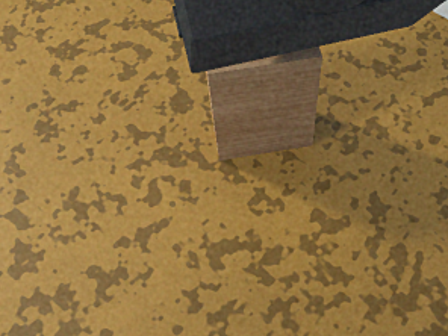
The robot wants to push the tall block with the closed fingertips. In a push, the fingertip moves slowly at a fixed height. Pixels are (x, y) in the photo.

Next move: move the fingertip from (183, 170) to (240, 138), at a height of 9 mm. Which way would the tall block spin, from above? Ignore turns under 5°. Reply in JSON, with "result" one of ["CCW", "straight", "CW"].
{"result": "straight"}
